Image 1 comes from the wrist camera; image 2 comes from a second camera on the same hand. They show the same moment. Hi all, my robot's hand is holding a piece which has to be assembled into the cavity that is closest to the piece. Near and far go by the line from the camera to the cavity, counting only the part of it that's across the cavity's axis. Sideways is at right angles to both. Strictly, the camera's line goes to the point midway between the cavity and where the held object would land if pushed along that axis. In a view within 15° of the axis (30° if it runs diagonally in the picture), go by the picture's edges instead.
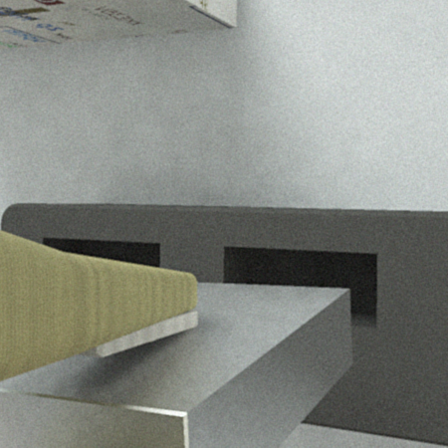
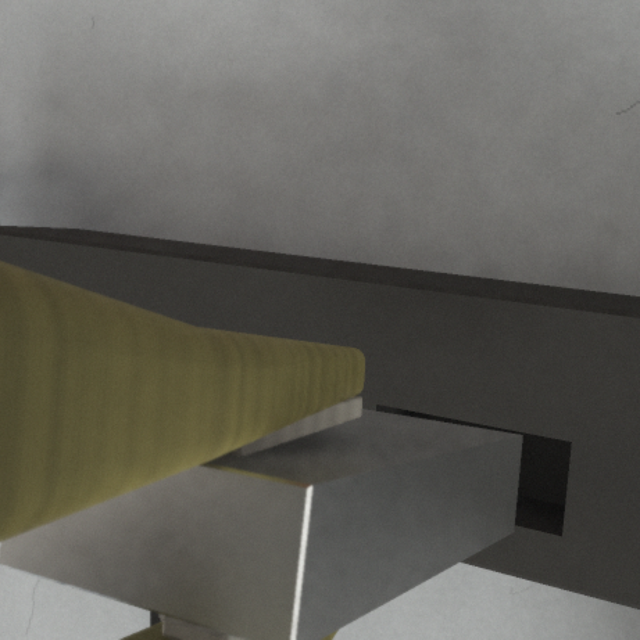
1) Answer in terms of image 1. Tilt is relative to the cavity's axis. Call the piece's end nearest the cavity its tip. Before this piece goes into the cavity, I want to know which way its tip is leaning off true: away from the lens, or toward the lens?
Toward the lens
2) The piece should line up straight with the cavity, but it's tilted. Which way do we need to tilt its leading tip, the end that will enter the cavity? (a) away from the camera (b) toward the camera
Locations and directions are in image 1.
a
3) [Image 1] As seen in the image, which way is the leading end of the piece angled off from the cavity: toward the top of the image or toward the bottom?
top
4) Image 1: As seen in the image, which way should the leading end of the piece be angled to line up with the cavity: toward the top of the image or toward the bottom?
bottom
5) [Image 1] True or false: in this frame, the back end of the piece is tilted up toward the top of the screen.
False
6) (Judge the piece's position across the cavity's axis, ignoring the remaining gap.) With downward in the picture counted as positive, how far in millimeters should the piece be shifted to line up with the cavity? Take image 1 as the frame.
-3.1 mm
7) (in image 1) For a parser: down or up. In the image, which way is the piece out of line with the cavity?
down
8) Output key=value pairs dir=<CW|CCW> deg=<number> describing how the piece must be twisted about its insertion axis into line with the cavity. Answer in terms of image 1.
dir=CW deg=2
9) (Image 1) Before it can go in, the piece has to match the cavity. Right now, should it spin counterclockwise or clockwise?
clockwise
